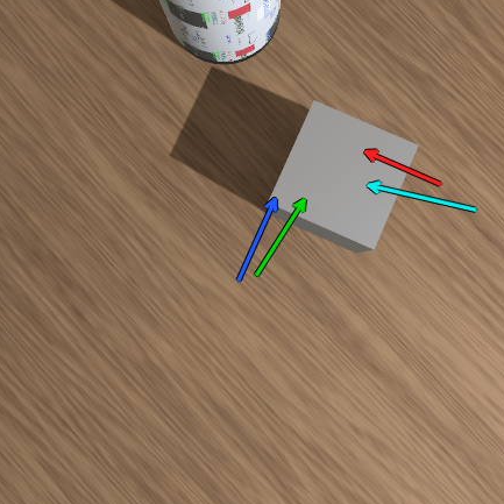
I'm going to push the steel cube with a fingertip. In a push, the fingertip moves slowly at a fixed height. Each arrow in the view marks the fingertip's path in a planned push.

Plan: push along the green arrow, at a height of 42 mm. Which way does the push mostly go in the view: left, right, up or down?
up

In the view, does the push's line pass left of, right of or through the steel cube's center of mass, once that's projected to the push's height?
Left of it

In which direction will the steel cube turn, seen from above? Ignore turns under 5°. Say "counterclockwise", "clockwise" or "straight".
clockwise
